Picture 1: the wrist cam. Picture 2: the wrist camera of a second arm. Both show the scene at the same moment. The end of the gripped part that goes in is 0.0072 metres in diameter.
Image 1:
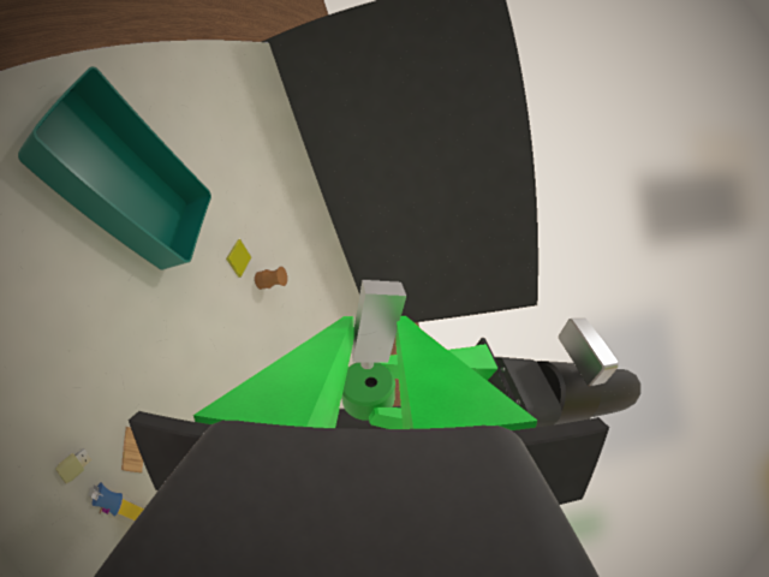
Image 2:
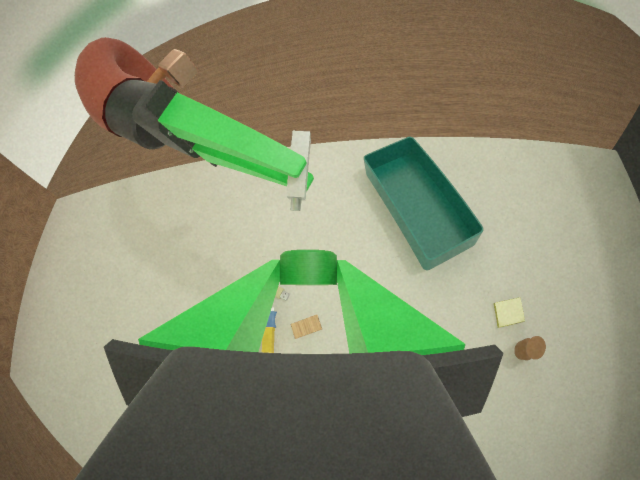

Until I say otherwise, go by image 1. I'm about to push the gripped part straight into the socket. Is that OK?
Not yet. Tilt the gripped part's rear end 11° left and 6° closer to the camera, pivoting on its tip. Shift the gripped part 2.0 mm right and 7.8 mm farther from the camera. Then push it straight in.
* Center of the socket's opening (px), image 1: [371, 382]
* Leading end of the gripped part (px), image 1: [366, 364]
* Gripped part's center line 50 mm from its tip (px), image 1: [382, 293]
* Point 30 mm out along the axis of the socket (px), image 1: [369, 353]
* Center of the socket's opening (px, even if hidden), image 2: [306, 252]
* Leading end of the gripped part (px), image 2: [295, 210]
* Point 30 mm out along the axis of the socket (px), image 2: [306, 207]
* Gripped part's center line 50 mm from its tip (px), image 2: [301, 140]
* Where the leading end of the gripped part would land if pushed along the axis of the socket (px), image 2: [294, 252]
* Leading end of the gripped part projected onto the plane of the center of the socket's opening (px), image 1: [368, 392]
